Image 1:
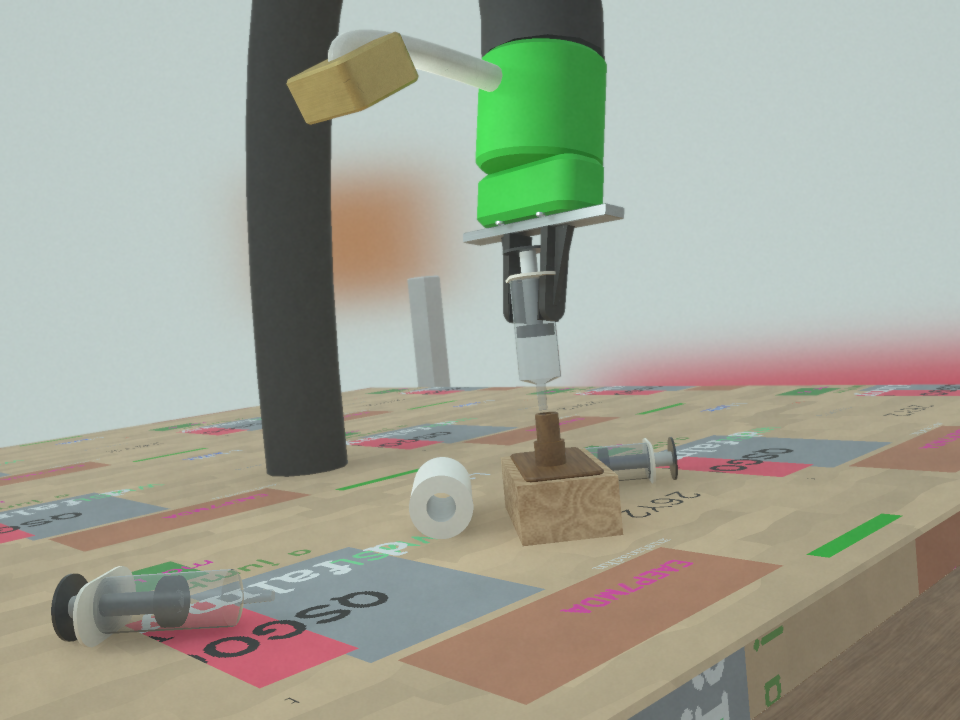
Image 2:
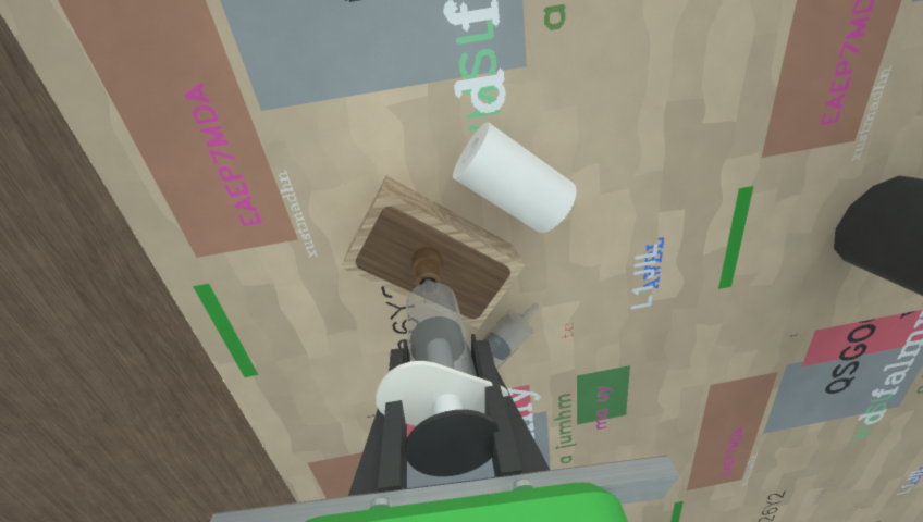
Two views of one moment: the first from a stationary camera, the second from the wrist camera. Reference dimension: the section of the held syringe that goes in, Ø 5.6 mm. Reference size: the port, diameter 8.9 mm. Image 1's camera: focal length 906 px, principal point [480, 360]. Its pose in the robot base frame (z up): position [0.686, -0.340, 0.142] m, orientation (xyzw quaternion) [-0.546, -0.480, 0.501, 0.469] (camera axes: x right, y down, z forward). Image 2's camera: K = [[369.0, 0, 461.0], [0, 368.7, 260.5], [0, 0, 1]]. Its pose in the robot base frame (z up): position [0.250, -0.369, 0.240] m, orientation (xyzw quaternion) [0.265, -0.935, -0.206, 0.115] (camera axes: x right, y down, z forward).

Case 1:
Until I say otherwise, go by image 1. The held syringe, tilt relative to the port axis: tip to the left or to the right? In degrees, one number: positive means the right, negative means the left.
0
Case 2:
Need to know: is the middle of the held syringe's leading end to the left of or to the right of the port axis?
Left
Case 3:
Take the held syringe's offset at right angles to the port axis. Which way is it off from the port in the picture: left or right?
Left
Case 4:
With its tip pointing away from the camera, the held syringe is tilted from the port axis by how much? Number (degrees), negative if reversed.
-4
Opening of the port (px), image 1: [546, 413]
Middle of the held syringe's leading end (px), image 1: [543, 409]
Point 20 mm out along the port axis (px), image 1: [543, 376]
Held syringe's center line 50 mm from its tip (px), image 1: [534, 317]
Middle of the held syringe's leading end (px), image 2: [428, 283]
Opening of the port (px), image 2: [428, 285]
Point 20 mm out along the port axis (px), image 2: [429, 307]
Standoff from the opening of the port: 2.1 mm
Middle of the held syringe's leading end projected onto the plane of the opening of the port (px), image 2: [428, 281]
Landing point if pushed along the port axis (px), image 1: [543, 413]
